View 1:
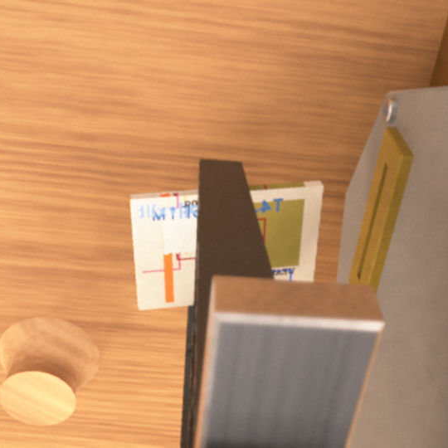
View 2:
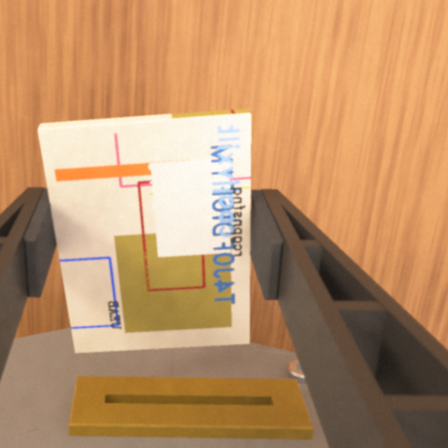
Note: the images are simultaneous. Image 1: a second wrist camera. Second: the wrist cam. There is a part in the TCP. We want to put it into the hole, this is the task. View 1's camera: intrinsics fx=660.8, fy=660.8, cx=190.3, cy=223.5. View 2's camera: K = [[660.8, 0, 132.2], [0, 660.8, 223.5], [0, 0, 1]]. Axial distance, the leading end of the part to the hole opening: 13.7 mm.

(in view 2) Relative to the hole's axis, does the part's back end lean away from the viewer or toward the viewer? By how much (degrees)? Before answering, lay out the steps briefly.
If it were straight, the part would be seen about 57° from end-on
It's seen about 49° from end-on
Its back end leans 57 - 49 = 8° toward the viewer, so its leading end points away from the viewer
Answer: 8° toward
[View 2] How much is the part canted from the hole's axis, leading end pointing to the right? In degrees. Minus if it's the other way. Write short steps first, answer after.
Leading end at (161, 344)
30 mm back along its center line: (151, 217)
If it were straight, that would be at (164, 207)
The difference has a component of 12.2 px to the left
At about 5.47 px/mm, that's 12.2 / 5.47 = 2.2 mm
Its back end leans asin(2.2 / 30) = 4° that way, so its leading end points to the right
Answer: 4
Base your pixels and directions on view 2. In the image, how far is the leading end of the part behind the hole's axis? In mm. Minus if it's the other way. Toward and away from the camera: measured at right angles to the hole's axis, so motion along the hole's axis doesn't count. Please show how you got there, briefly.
View 2: leading end at (161, 344), hole at (188, 399)
View 1: leading end at (316, 240), hole at (371, 224)
Let g be the gap along the axis, d the offset away from view 2's camera, and s the offset to the right in view 2
s ≈ -5.9 mm
In view 2 it looks 10.5 mm out along the axis: 0.79 g + 0.61 d + 0.02 s = 10.5
In view 1 it looks 5.2 mm across the axis (down is positive): -0.57 d - 0.82 s = 5.2
Solving: g = 13.9 mm, d = -0.6 mm
Answer: -0.6
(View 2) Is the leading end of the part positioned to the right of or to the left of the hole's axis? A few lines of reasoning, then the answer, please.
Leading end at (161, 344), hole at (188, 399)
Gap along the axis ≈ 13.7 mm
Pushed straight in, it lands at (160, 400)
Its miss has a component of 28.0 px to the left
Scale that way ≈ 4.74 px/mm
Offset = 28.0 / 4.74 = 5.9 mm
Answer: left
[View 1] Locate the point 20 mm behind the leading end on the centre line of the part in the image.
(243, 246)
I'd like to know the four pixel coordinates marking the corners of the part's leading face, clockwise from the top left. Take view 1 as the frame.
(321, 180), (323, 185), (312, 294), (309, 288)
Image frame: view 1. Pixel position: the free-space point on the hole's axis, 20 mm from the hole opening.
(296, 219)
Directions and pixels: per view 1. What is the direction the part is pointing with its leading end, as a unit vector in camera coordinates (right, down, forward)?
[0.99, -0.08, 0.09]
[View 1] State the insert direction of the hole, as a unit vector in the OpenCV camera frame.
[1.00, 0.06, 0.03]
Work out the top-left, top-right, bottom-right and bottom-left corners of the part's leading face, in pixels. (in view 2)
(76, 345), (247, 335), (249, 344), (75, 353)
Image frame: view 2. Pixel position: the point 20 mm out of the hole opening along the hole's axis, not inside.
(191, 317)
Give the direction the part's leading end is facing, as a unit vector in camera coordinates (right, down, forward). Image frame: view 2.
[0.08, 0.86, 0.50]
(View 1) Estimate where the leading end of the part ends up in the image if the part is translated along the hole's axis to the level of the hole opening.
(367, 243)
